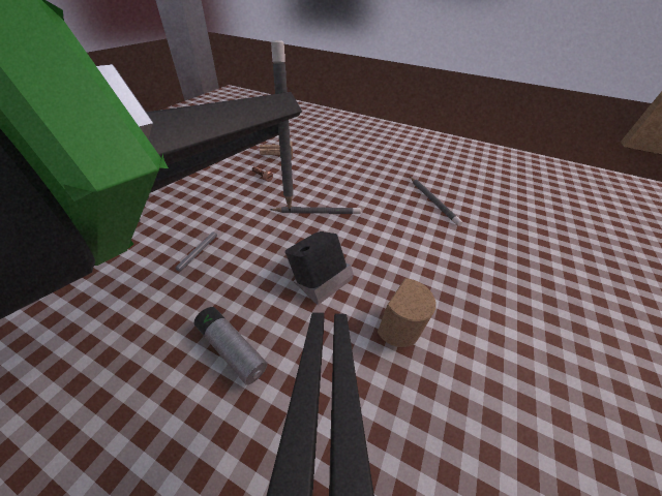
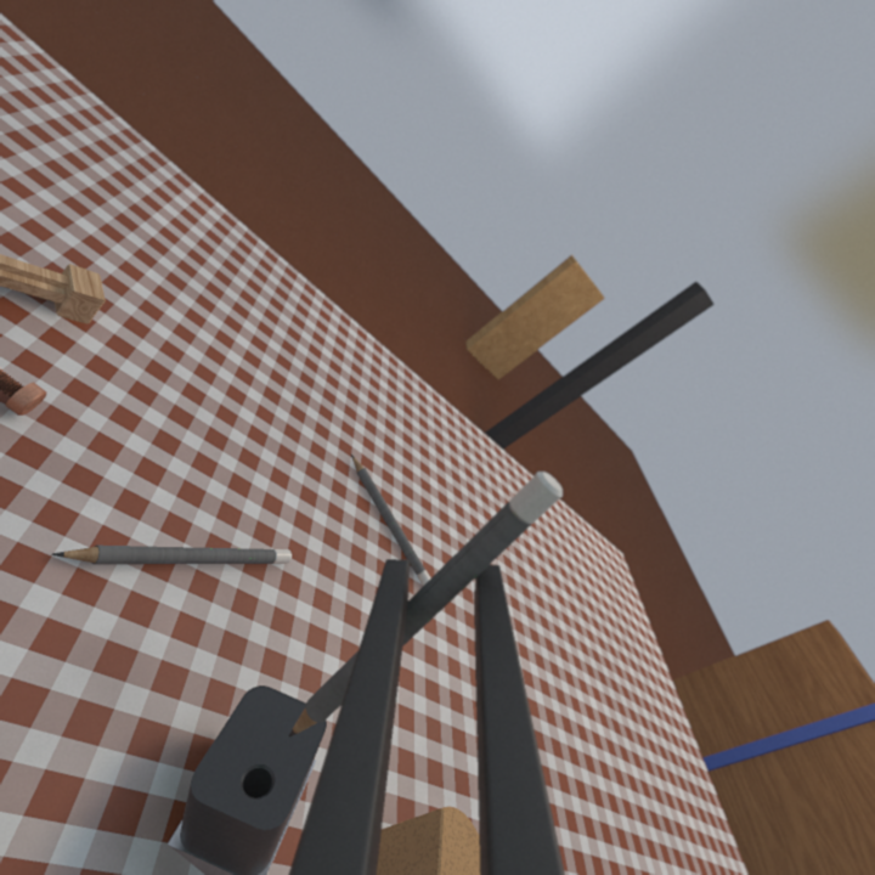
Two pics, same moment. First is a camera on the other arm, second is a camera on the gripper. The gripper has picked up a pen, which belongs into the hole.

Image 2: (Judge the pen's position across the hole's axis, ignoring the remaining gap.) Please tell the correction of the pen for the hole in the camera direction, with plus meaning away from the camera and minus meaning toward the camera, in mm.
+5.6 mm

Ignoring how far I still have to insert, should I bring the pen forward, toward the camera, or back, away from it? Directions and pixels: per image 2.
I should bring it back.

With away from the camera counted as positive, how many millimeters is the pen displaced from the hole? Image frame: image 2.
-5.6 mm

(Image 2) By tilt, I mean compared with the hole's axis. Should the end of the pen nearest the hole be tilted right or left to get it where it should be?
right

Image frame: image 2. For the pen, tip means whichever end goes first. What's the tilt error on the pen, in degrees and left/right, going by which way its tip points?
20° left

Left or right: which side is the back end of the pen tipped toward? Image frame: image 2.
Right

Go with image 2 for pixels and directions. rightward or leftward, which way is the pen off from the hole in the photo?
rightward

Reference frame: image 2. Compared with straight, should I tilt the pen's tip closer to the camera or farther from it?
Farther from the camera.
